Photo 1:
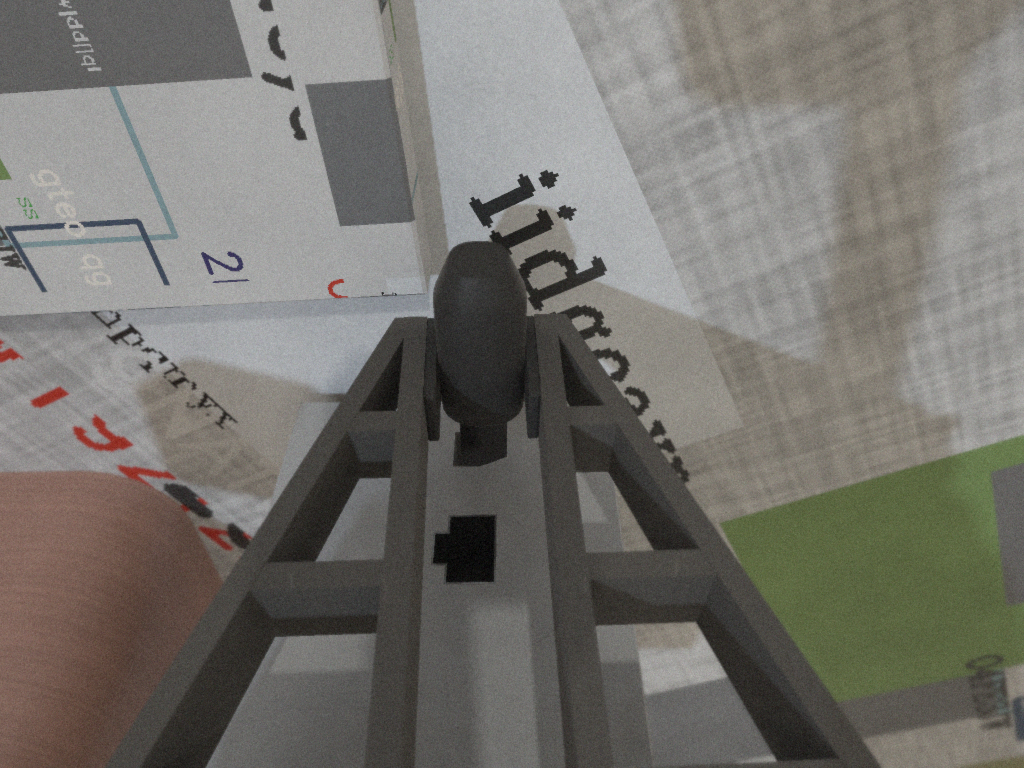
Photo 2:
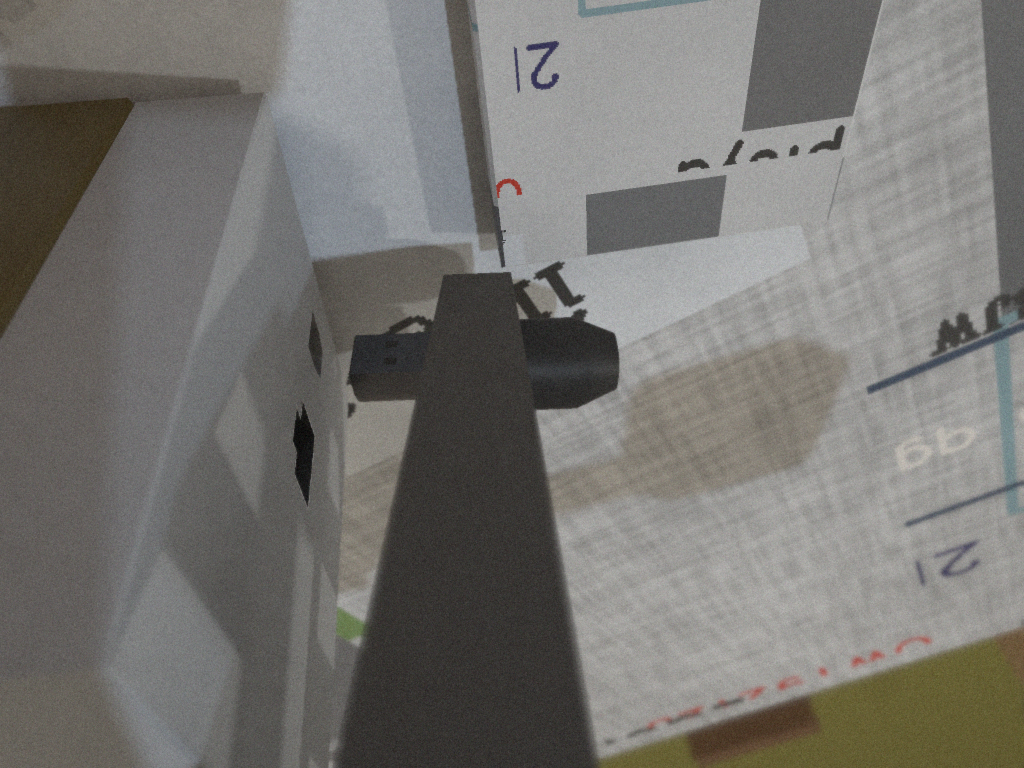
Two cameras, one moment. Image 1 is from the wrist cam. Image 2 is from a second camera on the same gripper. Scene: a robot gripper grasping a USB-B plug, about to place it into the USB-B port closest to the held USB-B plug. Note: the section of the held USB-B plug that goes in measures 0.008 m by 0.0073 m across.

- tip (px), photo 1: [484, 444]
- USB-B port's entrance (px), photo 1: [475, 448]
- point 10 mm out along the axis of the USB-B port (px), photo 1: [473, 408]
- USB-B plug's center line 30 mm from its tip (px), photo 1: [480, 309]
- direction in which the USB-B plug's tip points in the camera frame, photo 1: [-0.01, 0.69, 0.73]
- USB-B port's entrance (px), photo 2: [316, 346]
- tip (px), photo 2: [355, 371]
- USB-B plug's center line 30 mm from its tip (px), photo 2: [557, 363]
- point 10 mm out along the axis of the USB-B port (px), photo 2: [382, 340]
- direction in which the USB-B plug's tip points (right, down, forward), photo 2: [-1.00, 0.04, -0.01]
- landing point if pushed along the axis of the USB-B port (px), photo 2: [316, 375]
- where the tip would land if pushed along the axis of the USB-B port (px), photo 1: [485, 467]

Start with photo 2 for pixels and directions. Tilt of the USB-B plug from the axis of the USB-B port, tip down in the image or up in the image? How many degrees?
up, 3.6°

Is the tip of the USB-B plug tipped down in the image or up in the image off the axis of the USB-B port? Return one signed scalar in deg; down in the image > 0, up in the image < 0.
-3.6

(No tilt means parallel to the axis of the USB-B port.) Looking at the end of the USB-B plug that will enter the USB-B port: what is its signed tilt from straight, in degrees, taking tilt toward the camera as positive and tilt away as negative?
-2.9°

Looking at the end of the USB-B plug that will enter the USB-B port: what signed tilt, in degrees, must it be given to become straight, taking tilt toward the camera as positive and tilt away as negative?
2.9°

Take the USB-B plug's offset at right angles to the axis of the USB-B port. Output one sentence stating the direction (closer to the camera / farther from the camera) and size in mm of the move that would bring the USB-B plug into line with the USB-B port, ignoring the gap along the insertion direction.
Move it 2.1 mm farther from the camera.

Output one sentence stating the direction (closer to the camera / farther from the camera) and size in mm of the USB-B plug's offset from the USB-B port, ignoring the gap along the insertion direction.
The USB-B plug is 2.1 mm closer to the camera.

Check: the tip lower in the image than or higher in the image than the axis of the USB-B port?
lower

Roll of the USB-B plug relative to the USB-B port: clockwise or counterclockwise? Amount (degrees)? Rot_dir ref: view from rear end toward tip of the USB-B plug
counterclockwise, 2.1°
